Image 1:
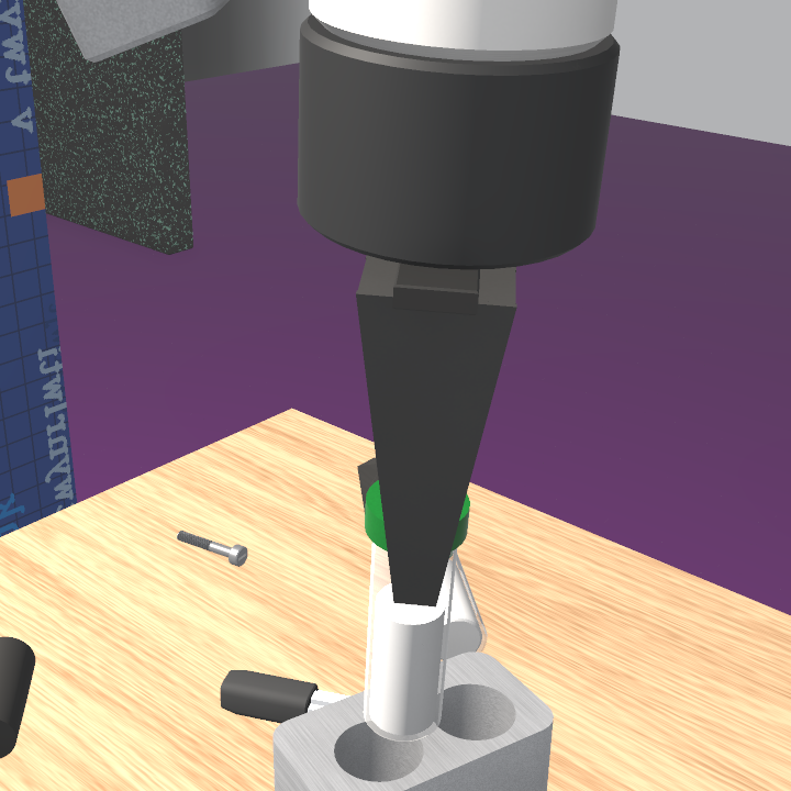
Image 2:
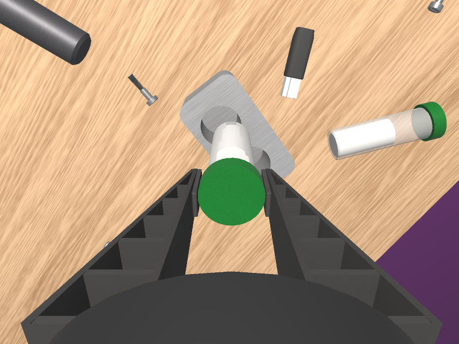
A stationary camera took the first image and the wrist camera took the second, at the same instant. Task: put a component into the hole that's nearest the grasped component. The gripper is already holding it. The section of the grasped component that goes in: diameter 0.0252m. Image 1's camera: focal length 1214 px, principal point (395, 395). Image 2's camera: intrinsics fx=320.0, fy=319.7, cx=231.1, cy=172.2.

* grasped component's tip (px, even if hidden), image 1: (402, 715)
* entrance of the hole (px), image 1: (378, 750)
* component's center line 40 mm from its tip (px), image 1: (409, 617)
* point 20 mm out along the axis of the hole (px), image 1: (379, 700)
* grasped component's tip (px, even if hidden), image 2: (231, 139)
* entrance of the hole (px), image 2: (221, 126)
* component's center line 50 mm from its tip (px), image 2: (231, 167)
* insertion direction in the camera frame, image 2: [-0.07, -0.37, 0.93]
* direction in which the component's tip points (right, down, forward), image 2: [0.00, -0.41, 0.91]
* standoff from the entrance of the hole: 9 mm
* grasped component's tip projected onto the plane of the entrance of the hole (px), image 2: (230, 135)
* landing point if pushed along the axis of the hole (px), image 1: (401, 737)
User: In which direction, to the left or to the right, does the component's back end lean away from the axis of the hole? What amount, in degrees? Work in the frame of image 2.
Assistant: left, 4°
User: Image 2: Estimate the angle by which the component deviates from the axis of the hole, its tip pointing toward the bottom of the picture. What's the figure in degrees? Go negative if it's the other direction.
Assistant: -2
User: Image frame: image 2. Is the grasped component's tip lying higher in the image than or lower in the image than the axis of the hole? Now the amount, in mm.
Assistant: lower, 7 mm
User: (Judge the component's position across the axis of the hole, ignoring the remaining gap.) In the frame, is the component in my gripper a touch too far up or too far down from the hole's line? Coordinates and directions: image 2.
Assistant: down
